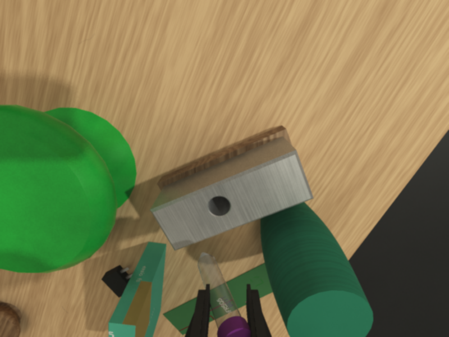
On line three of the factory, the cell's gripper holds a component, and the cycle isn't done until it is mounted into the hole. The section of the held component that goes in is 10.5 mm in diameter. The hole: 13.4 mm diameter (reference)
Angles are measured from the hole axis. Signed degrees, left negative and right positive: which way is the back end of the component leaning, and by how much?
+17°

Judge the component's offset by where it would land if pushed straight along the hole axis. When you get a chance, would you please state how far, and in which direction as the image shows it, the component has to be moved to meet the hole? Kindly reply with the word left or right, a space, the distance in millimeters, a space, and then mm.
right 6 mm

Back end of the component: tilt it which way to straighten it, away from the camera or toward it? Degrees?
Away from the camera, 8°

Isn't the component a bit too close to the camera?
No
